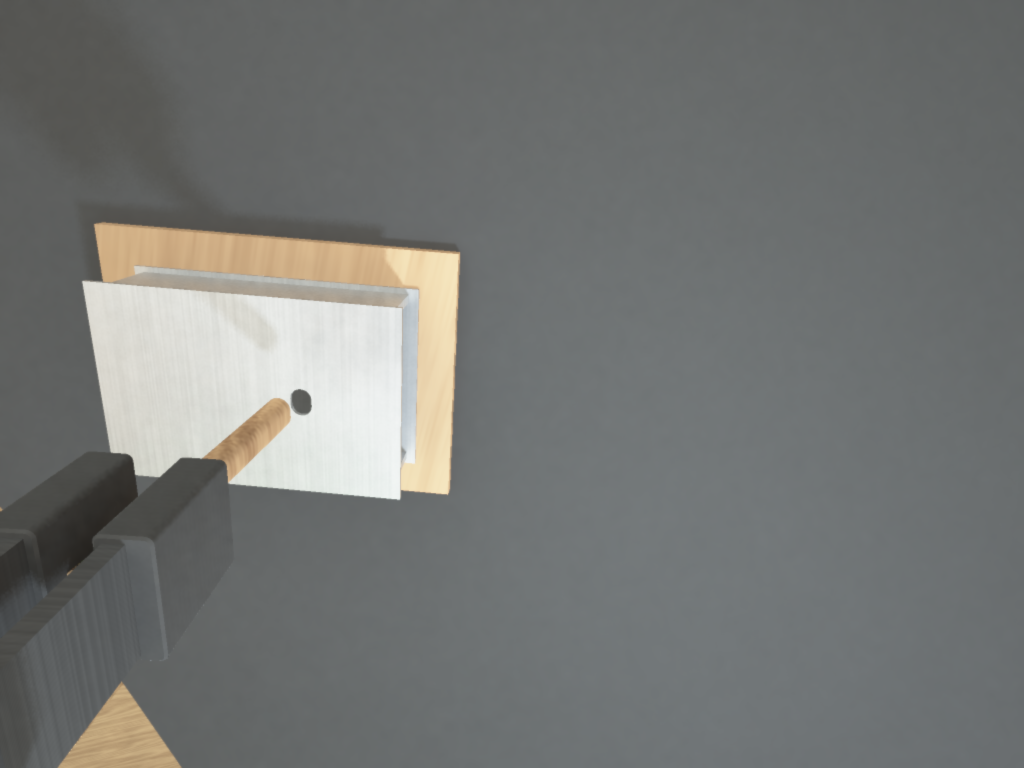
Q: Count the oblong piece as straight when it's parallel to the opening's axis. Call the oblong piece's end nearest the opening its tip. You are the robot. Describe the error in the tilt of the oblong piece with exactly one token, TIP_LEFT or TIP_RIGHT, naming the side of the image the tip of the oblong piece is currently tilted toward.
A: TIP_RIGHT
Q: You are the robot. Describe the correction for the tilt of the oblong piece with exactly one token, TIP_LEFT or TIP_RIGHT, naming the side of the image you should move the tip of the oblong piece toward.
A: TIP_LEFT
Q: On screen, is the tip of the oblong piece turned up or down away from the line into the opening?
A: up
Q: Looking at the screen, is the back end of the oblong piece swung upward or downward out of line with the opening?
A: downward
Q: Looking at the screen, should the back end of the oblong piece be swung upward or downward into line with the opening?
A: upward
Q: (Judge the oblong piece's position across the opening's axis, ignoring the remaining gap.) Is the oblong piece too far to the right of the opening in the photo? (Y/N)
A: Y
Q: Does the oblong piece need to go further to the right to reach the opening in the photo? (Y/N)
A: N
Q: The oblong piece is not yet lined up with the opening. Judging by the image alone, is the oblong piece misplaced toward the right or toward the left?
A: Toward the right
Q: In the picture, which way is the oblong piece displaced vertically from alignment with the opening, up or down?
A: Up
